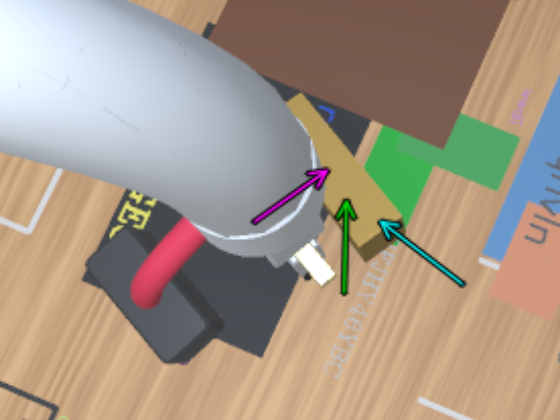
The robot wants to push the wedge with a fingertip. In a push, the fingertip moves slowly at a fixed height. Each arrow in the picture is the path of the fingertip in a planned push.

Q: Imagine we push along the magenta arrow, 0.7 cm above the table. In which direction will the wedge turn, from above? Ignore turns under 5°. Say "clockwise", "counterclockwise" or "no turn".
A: clockwise
